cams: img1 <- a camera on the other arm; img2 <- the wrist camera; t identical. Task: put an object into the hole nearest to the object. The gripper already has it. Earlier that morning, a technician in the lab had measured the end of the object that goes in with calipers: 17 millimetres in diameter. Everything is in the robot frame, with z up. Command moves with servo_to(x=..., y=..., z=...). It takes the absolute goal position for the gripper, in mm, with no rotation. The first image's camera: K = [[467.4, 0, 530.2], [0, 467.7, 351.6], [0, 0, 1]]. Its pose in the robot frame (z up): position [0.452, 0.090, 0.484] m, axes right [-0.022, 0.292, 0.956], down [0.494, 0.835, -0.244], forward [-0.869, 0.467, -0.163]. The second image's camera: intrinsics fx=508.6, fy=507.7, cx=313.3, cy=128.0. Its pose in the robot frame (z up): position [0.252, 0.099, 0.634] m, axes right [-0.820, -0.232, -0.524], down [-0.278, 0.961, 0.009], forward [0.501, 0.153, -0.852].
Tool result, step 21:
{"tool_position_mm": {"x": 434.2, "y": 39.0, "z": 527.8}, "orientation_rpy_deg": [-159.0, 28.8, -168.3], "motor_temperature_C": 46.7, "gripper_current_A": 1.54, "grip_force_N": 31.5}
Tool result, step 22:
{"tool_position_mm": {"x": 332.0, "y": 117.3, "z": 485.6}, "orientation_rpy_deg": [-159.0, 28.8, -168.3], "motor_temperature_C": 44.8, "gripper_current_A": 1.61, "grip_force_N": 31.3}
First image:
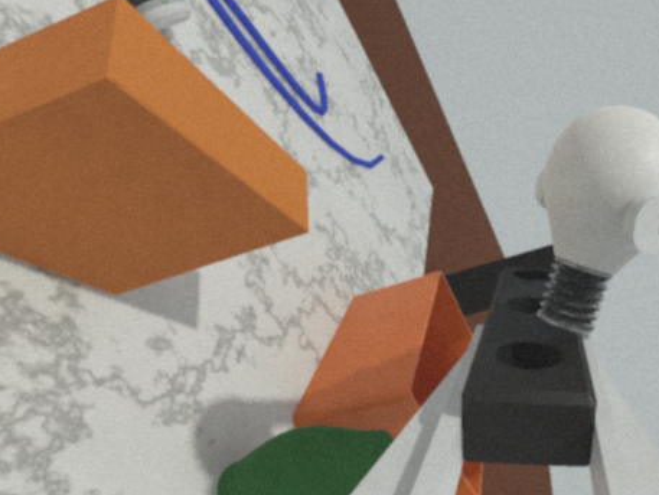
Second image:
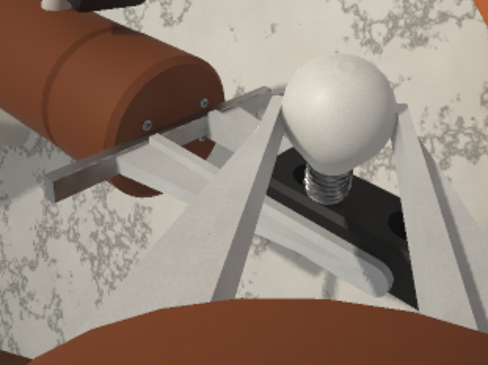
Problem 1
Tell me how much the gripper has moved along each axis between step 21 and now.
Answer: {"x": -102.2, "y": 78.3, "z": -42.2}
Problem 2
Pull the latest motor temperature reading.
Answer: 44.8 C
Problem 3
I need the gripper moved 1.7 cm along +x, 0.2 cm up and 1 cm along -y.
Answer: servo_to(x=349.0, y=107.3, z=487.6)
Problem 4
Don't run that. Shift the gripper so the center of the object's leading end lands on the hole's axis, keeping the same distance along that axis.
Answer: servo_to(x=342.8, y=113.1, z=477.1)
